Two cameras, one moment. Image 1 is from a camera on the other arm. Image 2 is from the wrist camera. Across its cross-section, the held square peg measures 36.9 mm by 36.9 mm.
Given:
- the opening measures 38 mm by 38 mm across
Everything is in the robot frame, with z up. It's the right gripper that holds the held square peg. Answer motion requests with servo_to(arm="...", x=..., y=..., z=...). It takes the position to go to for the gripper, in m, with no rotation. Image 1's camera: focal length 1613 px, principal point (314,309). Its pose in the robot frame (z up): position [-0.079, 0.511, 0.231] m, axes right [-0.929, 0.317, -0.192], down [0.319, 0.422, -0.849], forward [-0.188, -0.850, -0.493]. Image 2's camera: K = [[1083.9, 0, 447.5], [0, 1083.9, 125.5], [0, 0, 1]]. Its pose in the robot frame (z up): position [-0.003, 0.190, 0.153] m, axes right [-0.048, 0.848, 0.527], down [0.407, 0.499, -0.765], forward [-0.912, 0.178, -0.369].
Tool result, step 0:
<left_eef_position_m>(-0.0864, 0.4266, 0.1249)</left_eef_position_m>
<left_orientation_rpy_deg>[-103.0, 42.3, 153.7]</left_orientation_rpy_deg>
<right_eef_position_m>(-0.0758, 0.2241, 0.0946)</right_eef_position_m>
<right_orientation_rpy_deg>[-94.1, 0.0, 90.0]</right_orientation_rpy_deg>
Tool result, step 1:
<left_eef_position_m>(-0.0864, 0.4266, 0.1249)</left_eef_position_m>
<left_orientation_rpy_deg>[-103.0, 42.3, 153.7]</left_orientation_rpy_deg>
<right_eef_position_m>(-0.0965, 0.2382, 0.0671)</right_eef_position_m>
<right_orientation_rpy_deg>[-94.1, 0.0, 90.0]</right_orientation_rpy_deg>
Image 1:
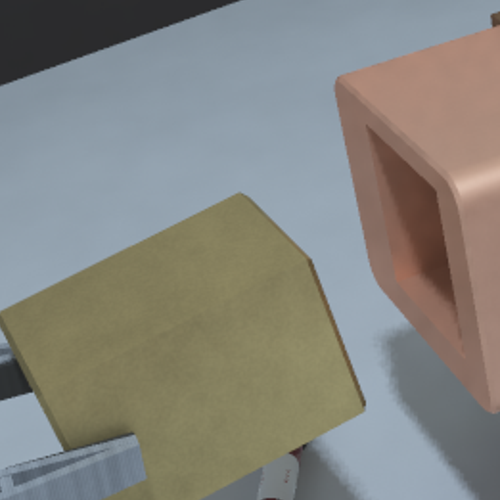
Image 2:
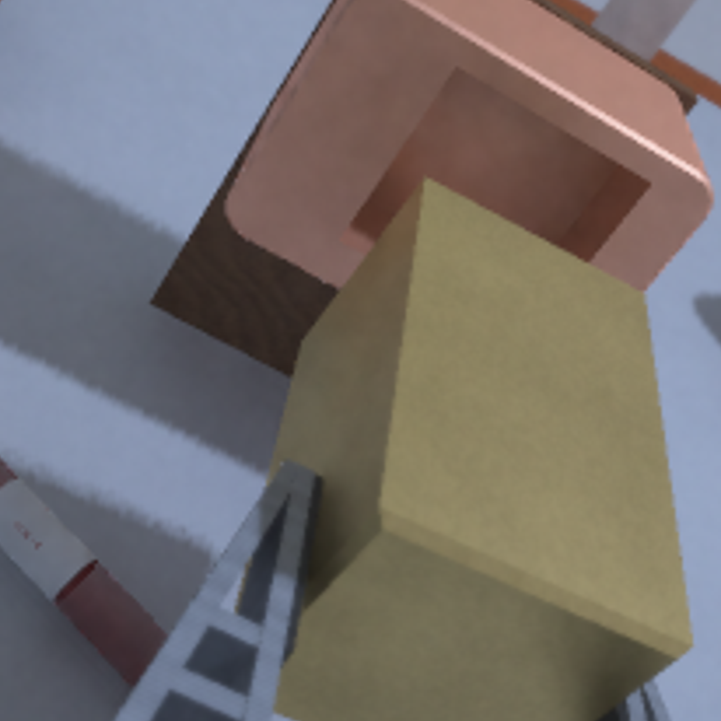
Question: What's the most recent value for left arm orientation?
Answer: [-103.0, 42.3, 153.7]
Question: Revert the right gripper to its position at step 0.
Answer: servo_to(arm="right", x=-0.0758, y=0.2241, z=0.0946)
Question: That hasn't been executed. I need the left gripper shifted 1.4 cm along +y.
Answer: servo_to(arm="left", x=-0.0864, y=0.4406, z=0.1249)
